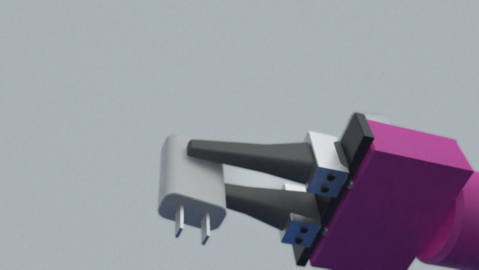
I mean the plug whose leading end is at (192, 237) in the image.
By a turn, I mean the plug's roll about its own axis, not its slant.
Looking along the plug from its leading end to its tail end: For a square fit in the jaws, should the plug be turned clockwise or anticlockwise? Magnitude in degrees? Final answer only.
Anticlockwise, 7.4°
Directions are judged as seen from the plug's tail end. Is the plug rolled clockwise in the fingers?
No
